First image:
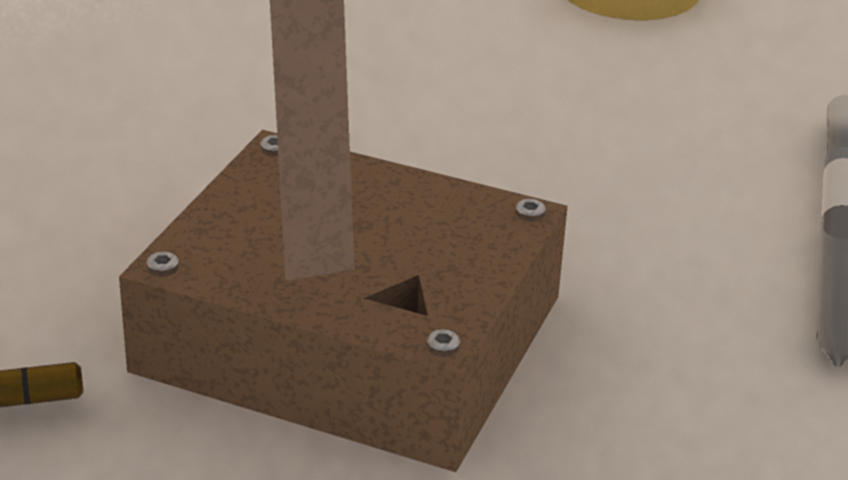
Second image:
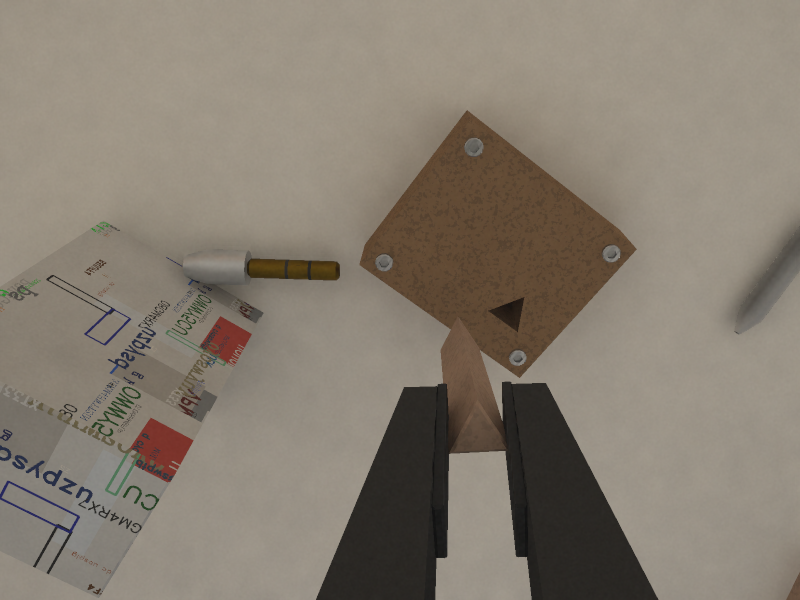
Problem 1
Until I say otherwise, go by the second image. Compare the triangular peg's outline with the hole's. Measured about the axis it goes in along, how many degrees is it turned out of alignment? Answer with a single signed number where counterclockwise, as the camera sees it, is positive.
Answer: +40.8 degrees
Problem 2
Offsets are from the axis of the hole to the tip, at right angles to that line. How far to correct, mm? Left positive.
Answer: -16.5 mm
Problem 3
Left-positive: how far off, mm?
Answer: 16.5 mm
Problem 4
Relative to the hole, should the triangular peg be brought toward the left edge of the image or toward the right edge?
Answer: It should be brought toward the right edge.
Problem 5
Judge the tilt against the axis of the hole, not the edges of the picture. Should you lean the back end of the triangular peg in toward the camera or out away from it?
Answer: away
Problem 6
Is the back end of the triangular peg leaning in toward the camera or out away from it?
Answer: toward
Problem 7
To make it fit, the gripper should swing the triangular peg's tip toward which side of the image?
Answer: Right
